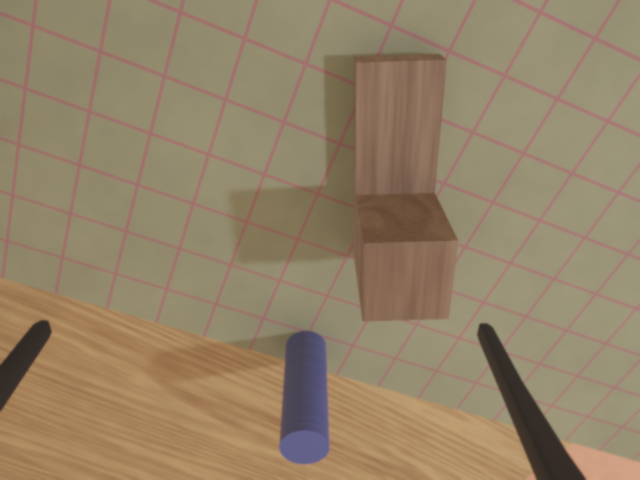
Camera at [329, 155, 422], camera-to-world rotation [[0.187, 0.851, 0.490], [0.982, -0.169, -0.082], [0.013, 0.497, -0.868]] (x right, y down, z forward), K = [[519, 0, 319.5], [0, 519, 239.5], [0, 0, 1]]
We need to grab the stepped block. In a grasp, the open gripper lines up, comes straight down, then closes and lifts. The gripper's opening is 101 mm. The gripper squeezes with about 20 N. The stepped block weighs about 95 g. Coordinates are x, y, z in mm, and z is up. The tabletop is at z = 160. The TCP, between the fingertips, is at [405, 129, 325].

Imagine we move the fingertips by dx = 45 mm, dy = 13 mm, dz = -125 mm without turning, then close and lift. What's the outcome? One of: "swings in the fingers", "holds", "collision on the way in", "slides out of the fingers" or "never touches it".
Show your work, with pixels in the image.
Open fingertips: [228, 228] and [436, 230]
Their height above the table: 40 mm
Way in: a finger hits the stepped block at [448, 253].
Answer: collision on the way in
